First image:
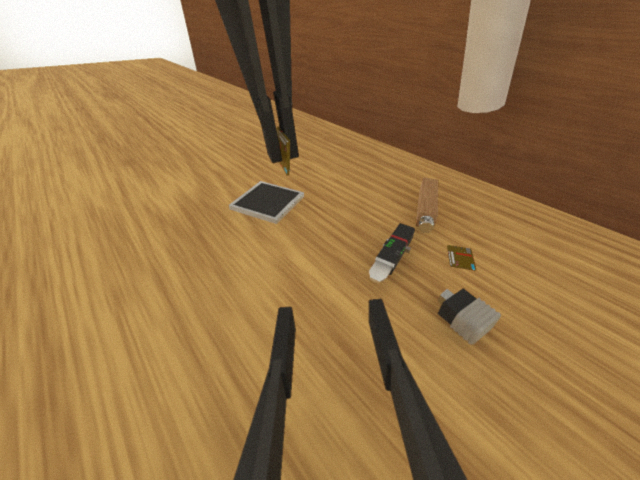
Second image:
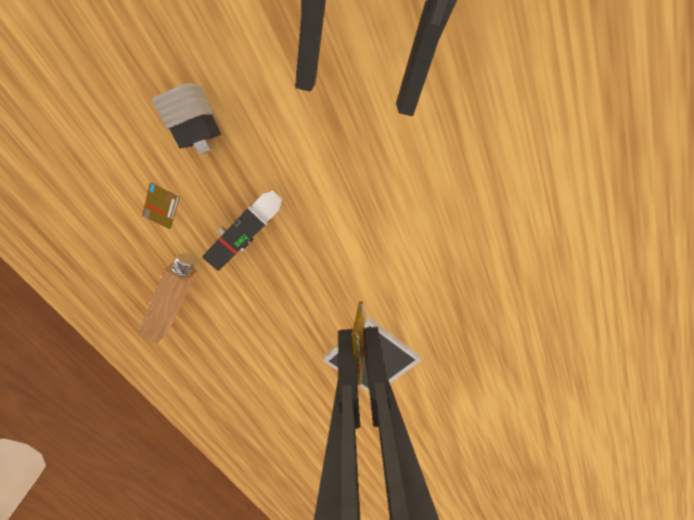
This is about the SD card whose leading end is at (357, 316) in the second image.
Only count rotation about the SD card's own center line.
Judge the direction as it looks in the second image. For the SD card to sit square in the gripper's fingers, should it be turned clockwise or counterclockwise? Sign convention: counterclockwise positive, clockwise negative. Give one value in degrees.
+10.6
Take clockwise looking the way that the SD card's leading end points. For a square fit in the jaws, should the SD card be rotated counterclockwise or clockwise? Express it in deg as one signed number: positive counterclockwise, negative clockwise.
-10.6
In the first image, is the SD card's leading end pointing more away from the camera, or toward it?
toward
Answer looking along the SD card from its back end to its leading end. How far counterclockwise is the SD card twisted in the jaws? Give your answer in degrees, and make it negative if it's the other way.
+10.6
